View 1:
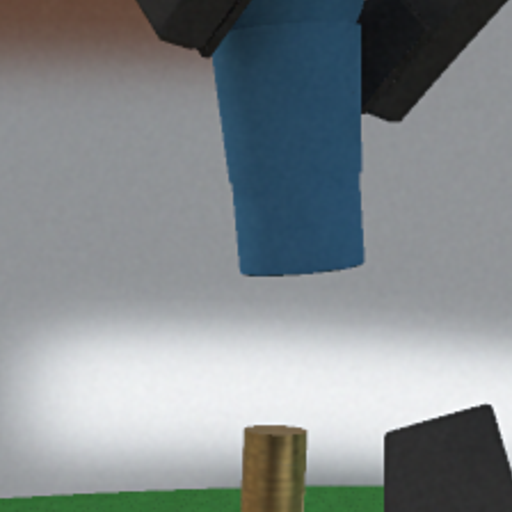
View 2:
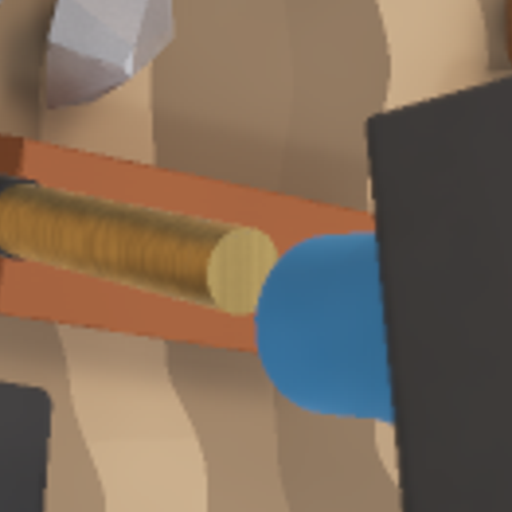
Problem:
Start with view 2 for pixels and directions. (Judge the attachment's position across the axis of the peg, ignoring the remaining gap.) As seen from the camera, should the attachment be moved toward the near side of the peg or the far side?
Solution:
far

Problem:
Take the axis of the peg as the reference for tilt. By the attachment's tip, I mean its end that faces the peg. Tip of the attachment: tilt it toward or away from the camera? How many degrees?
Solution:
Toward, 7°

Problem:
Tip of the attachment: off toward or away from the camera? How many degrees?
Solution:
Away, 7°

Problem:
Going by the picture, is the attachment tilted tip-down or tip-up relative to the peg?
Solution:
tip-down

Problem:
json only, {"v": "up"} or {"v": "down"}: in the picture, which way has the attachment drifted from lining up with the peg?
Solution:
{"v": "down"}
